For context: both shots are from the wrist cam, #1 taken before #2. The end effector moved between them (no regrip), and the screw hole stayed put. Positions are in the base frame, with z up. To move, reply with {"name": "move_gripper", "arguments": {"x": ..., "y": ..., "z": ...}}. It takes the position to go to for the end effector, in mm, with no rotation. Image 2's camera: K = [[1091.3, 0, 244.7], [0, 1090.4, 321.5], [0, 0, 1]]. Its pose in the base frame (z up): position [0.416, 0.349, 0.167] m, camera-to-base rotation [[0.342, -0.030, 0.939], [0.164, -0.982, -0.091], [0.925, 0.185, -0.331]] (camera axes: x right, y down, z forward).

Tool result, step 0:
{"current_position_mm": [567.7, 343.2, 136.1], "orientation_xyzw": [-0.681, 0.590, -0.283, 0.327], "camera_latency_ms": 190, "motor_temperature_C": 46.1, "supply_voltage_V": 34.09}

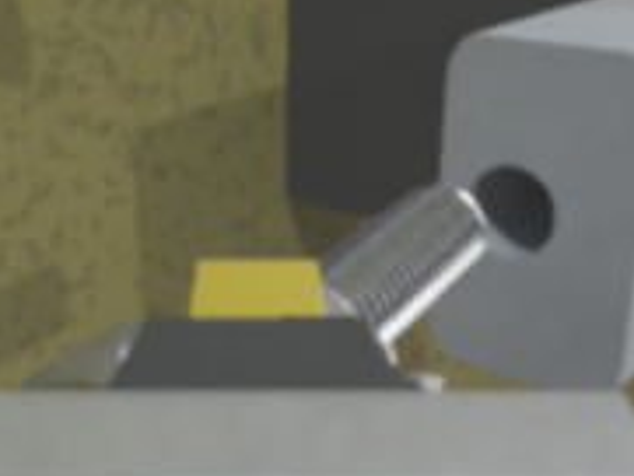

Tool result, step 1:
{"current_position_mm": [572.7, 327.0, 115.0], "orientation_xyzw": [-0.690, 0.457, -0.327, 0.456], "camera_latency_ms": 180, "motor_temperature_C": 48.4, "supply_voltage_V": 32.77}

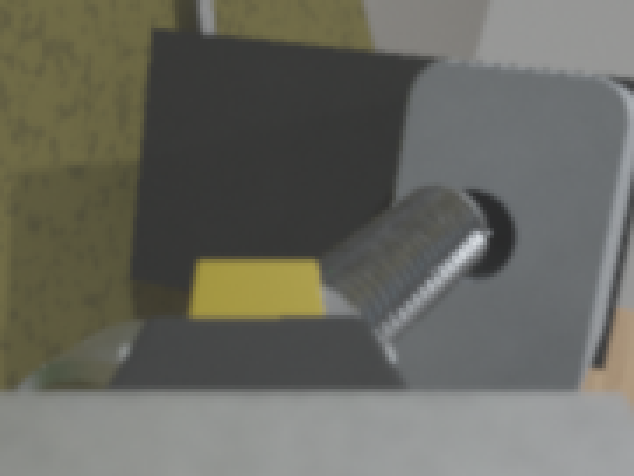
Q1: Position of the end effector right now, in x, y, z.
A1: [572.7, 327.0, 115.0]
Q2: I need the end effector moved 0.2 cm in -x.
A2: {"name": "move_gripper", "arguments": {"x": 570.7, "y": 327.0, "z": 115.0}}
